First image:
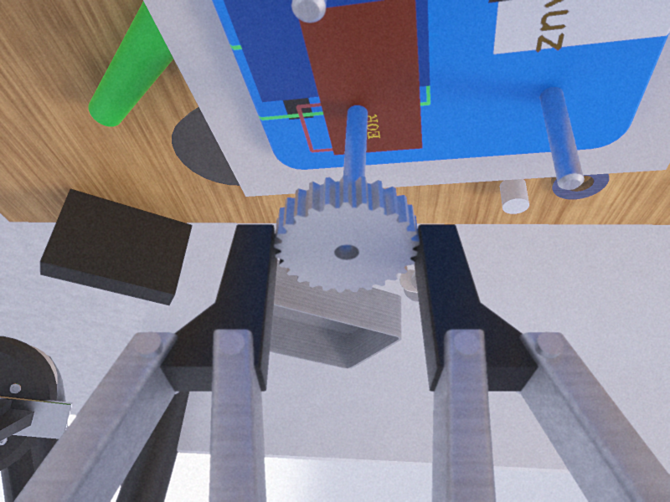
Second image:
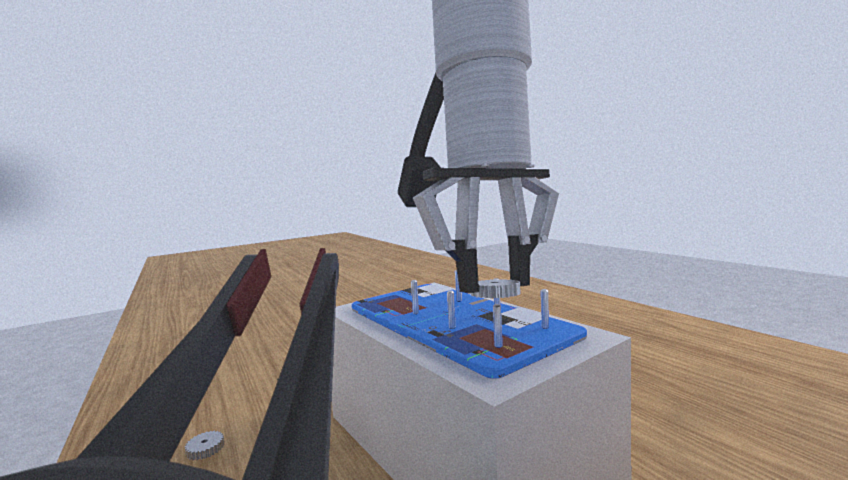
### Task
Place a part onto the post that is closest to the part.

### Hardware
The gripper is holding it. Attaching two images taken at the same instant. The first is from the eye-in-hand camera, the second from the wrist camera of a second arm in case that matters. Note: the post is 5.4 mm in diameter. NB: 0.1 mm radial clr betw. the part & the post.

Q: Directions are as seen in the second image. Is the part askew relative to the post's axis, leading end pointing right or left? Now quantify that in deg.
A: Right, 0.8°
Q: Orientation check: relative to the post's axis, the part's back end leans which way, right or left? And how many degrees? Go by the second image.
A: Left, 0.8°
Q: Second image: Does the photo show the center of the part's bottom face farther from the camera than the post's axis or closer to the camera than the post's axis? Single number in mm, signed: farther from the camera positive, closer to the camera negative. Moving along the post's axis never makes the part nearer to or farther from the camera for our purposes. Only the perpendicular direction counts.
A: -1.4
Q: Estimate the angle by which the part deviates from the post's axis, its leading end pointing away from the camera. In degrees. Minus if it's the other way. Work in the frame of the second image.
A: -7.3
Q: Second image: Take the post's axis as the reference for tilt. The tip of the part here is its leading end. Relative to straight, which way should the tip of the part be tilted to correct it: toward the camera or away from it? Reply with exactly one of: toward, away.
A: away
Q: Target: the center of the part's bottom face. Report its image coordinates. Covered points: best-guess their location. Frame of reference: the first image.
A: [346, 226]
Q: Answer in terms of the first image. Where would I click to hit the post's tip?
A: [353, 197]
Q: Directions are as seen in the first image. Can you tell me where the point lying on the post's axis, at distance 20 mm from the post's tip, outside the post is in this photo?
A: [349, 270]
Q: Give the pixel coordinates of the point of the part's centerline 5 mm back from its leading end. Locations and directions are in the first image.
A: [346, 242]
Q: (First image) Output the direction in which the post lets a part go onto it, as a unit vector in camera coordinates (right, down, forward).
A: [0.06, -0.85, 0.52]
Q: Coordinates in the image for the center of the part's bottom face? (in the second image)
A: [495, 294]
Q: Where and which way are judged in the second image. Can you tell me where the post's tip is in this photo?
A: [496, 304]
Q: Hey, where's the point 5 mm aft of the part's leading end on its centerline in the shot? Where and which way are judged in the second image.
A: [495, 286]
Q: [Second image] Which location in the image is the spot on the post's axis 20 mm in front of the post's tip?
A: [495, 275]
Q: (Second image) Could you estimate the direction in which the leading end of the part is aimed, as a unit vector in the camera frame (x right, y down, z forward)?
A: [0.06, 1.00, 0.00]
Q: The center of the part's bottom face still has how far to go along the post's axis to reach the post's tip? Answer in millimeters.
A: 7.7 mm
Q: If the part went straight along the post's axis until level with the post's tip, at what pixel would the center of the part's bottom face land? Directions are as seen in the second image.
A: [496, 305]
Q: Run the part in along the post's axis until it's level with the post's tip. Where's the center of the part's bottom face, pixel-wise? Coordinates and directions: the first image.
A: [347, 199]
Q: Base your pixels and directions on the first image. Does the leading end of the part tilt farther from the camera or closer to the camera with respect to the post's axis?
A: Farther
